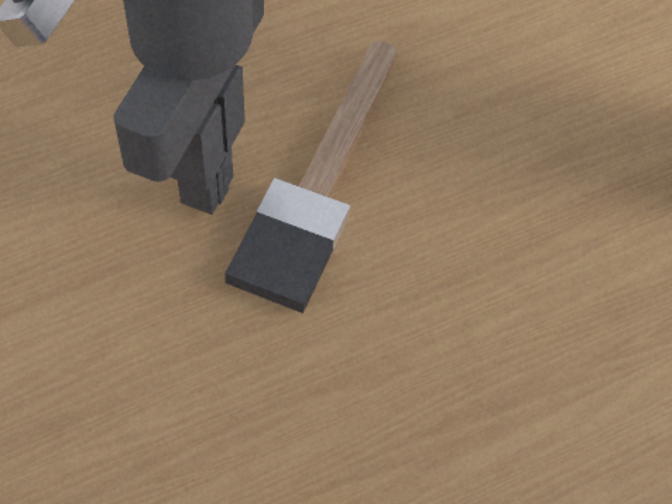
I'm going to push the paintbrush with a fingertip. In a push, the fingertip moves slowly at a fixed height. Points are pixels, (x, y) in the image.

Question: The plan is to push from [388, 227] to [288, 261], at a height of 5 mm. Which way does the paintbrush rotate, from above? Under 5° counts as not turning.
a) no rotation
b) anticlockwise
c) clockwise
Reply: c
